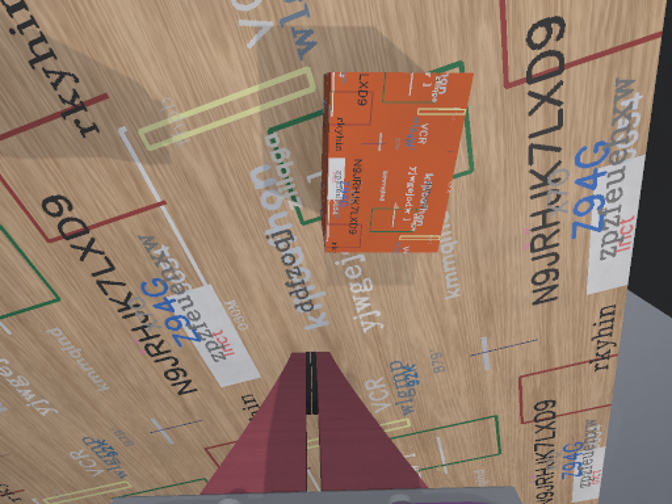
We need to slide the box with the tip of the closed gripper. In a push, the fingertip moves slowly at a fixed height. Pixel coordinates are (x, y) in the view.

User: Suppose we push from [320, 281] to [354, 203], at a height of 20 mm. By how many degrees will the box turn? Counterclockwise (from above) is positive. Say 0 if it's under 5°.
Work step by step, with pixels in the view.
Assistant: In the view, it goes mostly up.
The center of mass is at [378, 160]. Projected to the push's height, it's at [375, 156].
The push's line passes through the center of mass.
Pushing up, through the center of mass, slides it with almost no turn.
Answer: 0
